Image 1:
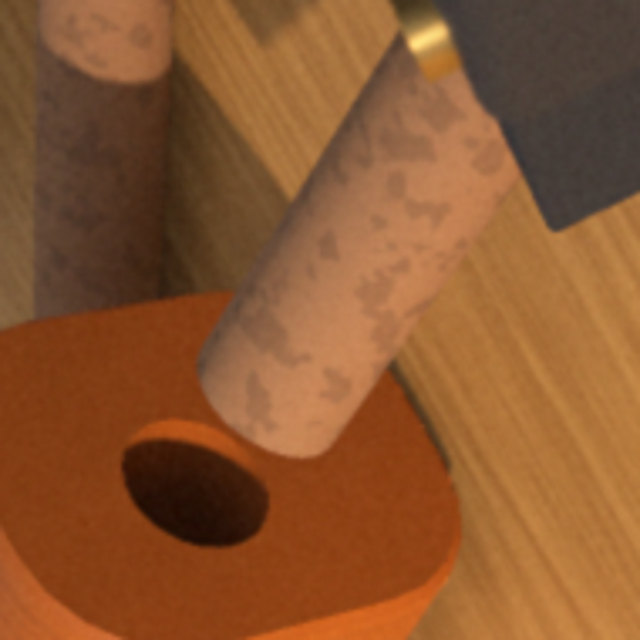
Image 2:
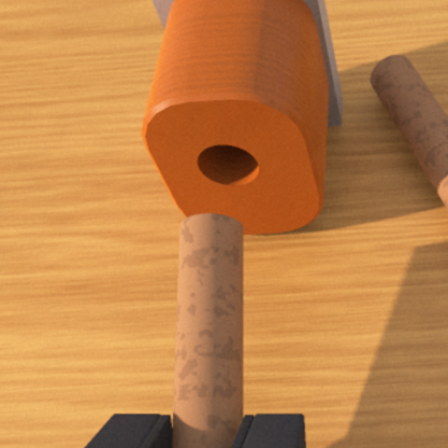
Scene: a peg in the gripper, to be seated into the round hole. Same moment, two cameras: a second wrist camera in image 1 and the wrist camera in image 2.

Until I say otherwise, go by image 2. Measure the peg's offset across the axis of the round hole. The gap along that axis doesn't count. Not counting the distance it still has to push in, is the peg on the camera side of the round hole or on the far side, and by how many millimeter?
On the far side, 1 mm.
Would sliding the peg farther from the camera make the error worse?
Yes
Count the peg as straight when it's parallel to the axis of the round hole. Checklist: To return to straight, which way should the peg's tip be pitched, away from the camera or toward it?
The tip should be pitched 9° away from the camera.
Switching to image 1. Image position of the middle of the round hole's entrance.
(196,483)
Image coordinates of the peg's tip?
(268,395)
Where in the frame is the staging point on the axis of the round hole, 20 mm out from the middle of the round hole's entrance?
(275,319)
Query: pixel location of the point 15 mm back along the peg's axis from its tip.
(366,247)
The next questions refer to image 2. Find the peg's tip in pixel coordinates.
(212,227)
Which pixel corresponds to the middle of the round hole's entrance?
(228,165)
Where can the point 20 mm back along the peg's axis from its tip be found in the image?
(209,338)
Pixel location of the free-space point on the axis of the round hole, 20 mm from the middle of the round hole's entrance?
(215,256)
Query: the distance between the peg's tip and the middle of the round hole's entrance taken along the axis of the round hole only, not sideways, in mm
13
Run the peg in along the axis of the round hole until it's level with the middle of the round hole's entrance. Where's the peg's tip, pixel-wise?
(220,169)
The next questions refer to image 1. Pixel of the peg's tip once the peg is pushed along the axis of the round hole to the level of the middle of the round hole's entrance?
(216,499)
